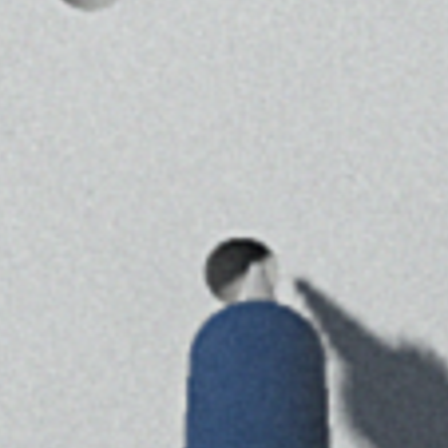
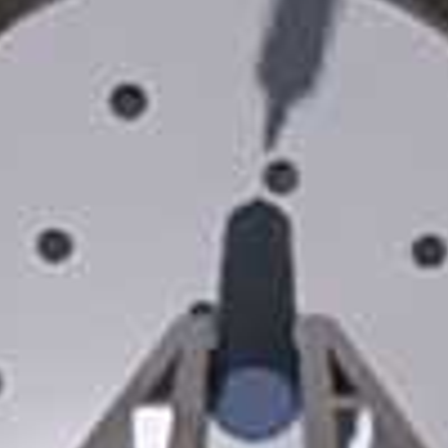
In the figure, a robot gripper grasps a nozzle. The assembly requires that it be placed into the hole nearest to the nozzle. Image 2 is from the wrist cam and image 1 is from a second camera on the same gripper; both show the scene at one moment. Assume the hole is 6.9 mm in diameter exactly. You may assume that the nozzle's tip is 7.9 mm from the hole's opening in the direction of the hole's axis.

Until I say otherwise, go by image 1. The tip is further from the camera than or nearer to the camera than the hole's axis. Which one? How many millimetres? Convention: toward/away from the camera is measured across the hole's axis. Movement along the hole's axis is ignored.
Nearer, 3.8 mm

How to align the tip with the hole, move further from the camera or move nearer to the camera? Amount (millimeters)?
Further, 3.8 mm

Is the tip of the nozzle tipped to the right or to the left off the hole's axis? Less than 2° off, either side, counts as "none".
none

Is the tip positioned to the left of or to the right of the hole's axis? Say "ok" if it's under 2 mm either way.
ok
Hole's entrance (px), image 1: (241,272)
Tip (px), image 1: (257,269)
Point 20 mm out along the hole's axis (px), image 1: (240,370)
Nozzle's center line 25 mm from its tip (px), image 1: (257,400)
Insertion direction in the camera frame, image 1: [0.00, -0.56, 0.83]
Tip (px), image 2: (258,197)
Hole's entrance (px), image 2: (280,177)
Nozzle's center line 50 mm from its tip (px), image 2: (256,308)
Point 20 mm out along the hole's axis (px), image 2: (282,213)
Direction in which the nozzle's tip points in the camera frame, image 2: [0.00, -0.26, 0.97]
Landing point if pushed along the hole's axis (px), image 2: (259,184)
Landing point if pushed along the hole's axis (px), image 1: (257,233)

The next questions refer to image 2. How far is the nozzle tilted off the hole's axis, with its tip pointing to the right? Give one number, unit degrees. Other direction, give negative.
0
